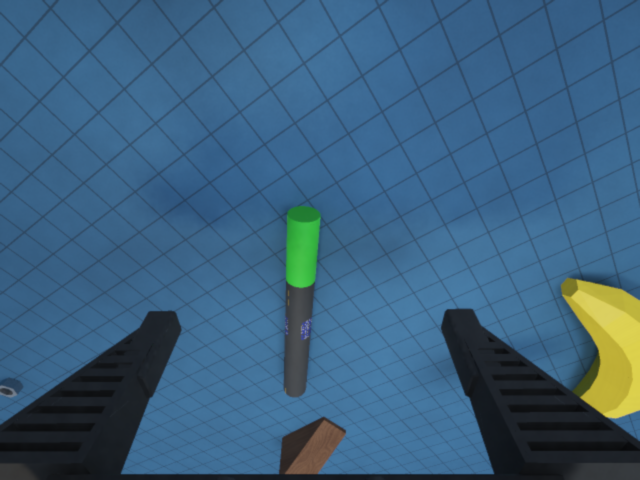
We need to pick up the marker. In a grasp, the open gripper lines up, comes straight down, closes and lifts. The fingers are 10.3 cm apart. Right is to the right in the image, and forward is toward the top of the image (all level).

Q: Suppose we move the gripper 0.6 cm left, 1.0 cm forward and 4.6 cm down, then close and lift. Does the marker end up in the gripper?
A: No.

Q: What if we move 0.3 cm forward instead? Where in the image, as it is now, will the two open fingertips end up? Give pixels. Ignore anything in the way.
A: [177, 315] and [443, 313]

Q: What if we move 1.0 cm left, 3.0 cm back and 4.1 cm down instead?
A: [199, 303] and [391, 302]

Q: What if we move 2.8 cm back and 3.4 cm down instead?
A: [213, 309] and [413, 308]

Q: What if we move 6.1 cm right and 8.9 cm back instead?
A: [330, 439] and [526, 438]
